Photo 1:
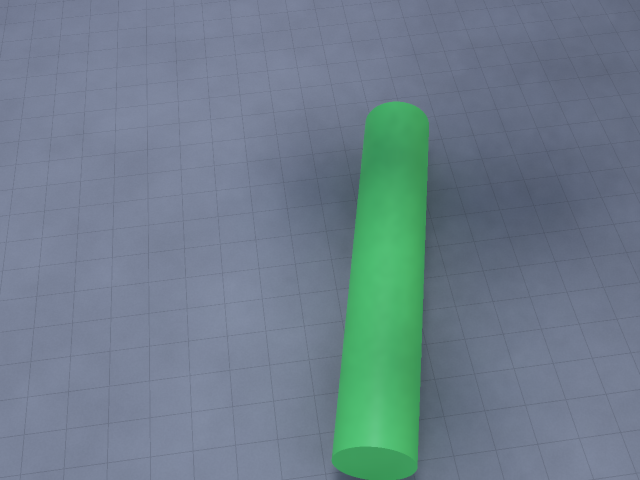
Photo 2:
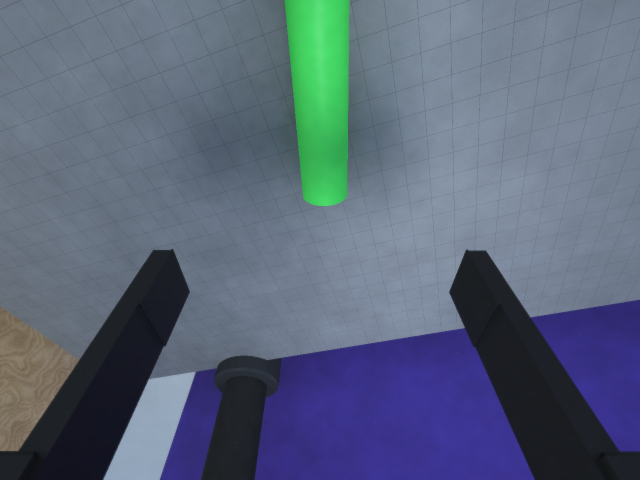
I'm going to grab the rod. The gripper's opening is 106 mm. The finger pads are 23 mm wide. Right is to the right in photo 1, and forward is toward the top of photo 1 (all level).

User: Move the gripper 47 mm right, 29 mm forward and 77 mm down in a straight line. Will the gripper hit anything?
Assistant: No.
